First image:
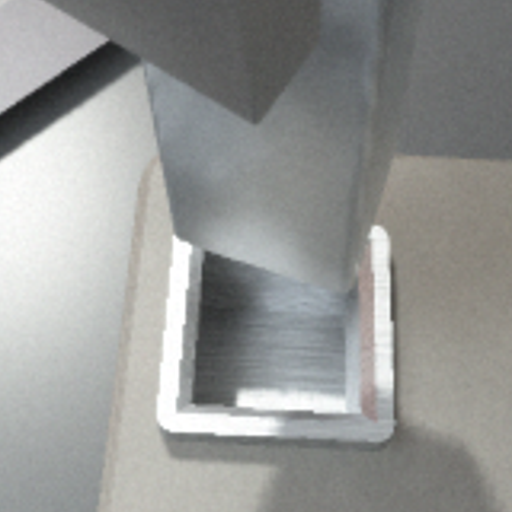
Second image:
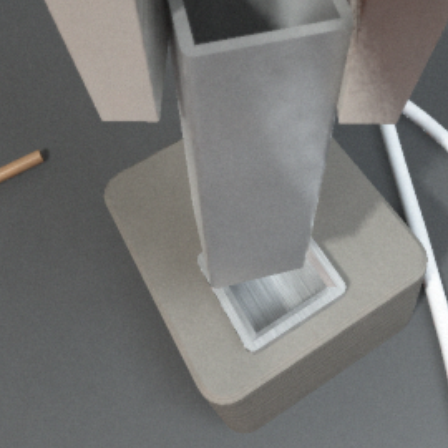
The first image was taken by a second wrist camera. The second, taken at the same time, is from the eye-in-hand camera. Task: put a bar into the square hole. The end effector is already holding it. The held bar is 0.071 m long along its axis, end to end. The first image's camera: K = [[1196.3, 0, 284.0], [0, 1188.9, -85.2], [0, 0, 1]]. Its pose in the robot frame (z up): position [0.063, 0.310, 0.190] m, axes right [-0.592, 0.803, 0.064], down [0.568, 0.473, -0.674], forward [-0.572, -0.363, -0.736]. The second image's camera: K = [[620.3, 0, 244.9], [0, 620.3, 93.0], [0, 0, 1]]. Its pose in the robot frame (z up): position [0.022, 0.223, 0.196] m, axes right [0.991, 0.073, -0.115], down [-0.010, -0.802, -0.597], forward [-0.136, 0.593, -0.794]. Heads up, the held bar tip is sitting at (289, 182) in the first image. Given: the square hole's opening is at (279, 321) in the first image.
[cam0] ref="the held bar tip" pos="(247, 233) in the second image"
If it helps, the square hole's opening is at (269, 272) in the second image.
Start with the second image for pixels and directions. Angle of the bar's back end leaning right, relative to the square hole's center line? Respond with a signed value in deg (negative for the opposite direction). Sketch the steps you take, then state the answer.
Leading end at (247, 233)
50 mm back along its center line: (249, 88)
If it were straight, that would be at (209, 90)
The difference has a component of 38.8 px right
At about 6.85 px/mm, that's 38.8 / 6.85 = 5.7 mm
Its back end leans asin(5.7 / 50) = 7° that way, so its leading end points left
Answer: 7

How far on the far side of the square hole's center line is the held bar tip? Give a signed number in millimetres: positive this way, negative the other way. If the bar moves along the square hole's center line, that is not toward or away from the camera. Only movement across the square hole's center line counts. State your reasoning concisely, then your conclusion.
The second image: leading end at (247, 233), square hole at (269, 272)
The first image: leading end at (289, 182), square hole at (279, 321)
Let g be the gap along the axis, d the offset away from the second image's camera, and s the offset to the right in the second image
s ≈ -2.6 mm
In the second image it looks 8.8 mm out along the axis: 0.36 g + 0.93 d + 0.02 s = 8.8
In the first image it looks 14.3 mm out along the axis: 0.4 g - 0.19 d - 0.89 s = 14.3
Solving: g = 29.1 mm, d = -1.8 mm
Answer: -1.8

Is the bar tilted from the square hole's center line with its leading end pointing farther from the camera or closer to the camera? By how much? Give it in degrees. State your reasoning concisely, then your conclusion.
If it were straight, the bar would be seen about 25° from end-on
It's seen about 24° from end-on
Its back end leans 25 - 24 = 1° closer to the camera, so its leading end points farther from the camera
Answer: 1° farther

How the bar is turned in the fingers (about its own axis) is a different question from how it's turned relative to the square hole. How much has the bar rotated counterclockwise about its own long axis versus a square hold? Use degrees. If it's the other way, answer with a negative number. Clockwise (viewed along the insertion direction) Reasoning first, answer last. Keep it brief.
Across its leading end, its midline runs from (201, 244) to (293, 222)
Square in the fingers, that would run from (200, 232) to (295, 233)
So it's rolled about 15° counterclockwise
Answer: 15

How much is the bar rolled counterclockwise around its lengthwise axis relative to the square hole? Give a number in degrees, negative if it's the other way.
-16
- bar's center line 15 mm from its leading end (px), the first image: (289, 119)
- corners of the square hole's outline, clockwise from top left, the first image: (203, 241), (360, 250), (362, 408), (190, 399)
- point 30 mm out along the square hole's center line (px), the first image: (296, 202)
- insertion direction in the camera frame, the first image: [-0.06, 0.67, 0.74]
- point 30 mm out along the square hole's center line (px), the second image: (257, 220)
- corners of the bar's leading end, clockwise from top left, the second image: (191, 201), (280, 182), (307, 266), (211, 290)
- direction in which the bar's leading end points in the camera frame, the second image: [0.00, 0.60, 0.80]
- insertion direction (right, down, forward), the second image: [0.11, 0.60, 0.79]
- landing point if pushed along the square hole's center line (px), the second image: (260, 281)
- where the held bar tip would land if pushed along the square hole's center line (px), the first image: (273, 297)
